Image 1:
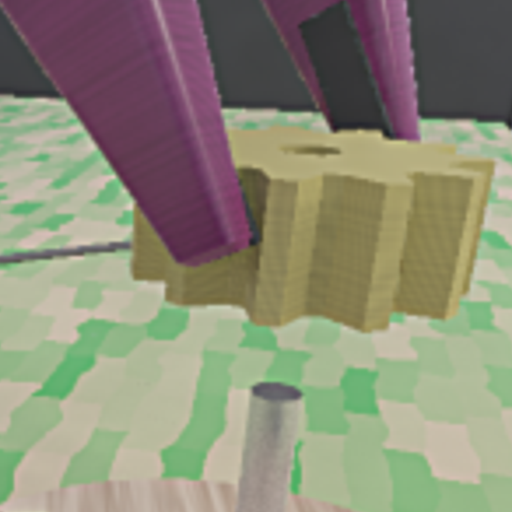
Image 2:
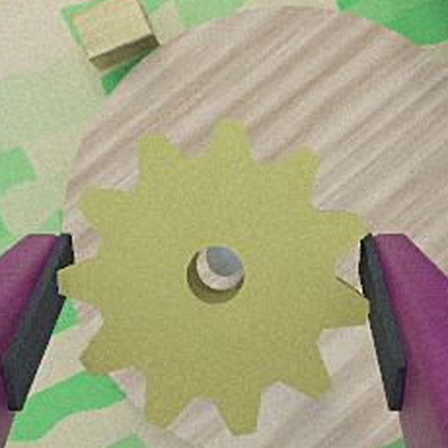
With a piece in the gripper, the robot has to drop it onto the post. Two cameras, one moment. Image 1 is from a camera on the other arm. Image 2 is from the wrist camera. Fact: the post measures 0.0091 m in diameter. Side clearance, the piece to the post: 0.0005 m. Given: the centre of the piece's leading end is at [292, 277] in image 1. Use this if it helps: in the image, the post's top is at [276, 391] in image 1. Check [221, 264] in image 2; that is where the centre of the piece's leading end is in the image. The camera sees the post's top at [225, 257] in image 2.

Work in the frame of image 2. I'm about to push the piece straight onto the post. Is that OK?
Yes. It's lined up and straight, so slide it straight on.
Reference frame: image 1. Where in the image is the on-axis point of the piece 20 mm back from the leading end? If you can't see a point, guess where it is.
[308, 157]
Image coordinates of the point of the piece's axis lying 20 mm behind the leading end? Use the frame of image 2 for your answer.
[215, 274]
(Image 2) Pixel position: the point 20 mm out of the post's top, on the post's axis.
[221, 264]
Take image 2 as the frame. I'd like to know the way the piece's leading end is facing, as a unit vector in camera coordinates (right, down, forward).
[0.00, 0.08, 1.00]
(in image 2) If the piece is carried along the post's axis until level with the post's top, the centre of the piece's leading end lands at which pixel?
[225, 256]
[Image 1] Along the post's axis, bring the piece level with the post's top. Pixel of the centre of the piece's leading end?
[276, 392]
